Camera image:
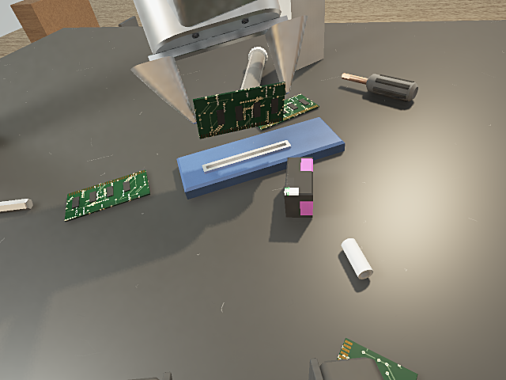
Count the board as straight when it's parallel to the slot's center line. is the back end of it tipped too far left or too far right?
right

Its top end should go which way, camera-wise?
Away from the camera.

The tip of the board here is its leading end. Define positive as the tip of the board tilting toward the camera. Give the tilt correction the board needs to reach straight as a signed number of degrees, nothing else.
6.2
